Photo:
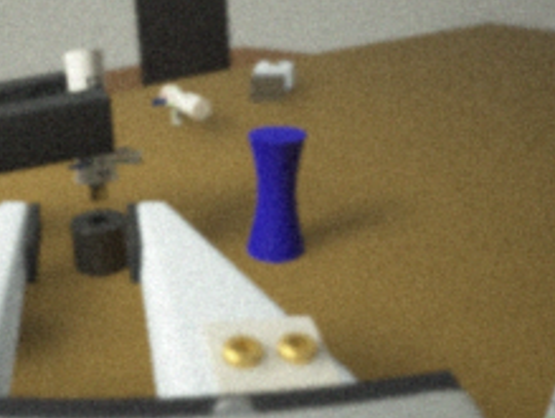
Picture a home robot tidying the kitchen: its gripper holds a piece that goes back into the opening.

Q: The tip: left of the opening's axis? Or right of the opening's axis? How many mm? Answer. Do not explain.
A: right, 1 mm
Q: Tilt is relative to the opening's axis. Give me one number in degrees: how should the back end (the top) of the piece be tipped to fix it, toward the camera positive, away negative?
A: +10°
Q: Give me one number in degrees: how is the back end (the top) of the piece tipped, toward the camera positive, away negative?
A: -10°
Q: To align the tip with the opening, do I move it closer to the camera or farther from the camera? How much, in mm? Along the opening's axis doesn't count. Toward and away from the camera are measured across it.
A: Hard to tell from this view: probably between 6 mm closer and 4 mm farther. A closer look or another angle would help.
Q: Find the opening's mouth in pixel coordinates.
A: (98, 219)
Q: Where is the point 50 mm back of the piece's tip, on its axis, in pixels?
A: (85, 61)
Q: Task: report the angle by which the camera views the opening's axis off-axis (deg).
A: 67°
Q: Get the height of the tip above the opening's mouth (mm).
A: 7 mm
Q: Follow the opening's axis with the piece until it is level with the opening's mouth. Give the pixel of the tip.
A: (101, 218)
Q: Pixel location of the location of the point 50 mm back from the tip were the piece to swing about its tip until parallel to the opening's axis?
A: (85, 62)
